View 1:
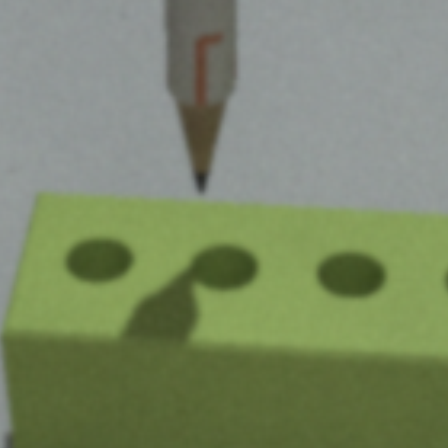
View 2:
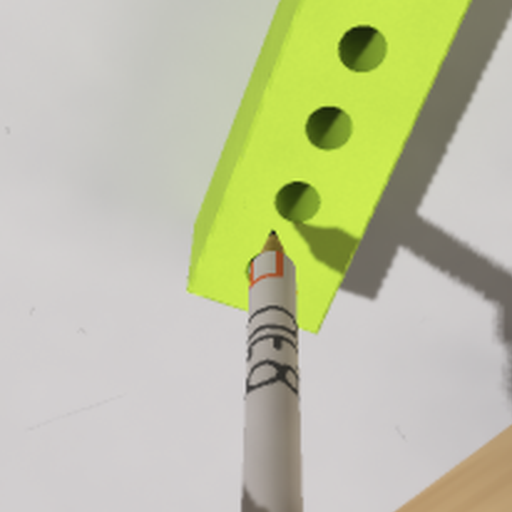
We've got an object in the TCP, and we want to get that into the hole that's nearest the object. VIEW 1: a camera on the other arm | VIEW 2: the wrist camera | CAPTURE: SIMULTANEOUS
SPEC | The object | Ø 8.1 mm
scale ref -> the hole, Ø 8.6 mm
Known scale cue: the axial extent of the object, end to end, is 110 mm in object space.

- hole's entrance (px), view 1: [224, 266]
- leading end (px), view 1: [201, 192]
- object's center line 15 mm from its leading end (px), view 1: [201, 91]
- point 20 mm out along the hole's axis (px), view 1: [225, 137]
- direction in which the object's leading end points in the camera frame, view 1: [0.04, 0.67, 0.75]
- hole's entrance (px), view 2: [297, 202]
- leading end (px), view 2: [273, 231]
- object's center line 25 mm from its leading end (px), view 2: [272, 297]
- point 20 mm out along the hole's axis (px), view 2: [299, 251]
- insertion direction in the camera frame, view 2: [0.01, -0.54, 0.84]
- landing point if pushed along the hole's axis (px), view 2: [273, 211]
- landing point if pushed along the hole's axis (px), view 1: [201, 245]
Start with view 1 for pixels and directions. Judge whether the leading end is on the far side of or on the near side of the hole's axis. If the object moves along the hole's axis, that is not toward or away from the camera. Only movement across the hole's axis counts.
far side
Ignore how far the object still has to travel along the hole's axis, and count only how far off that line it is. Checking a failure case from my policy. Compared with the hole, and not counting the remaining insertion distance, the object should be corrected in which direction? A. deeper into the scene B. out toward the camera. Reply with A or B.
B
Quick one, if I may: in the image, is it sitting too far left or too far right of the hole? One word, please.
left
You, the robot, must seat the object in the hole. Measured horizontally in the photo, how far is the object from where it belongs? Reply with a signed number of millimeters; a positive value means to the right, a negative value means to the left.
-2.9 mm
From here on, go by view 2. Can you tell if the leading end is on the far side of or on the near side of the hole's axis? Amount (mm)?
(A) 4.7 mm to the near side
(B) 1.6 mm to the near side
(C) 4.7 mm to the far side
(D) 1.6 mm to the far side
D
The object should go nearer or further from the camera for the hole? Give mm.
Nearer, 1.6 mm.
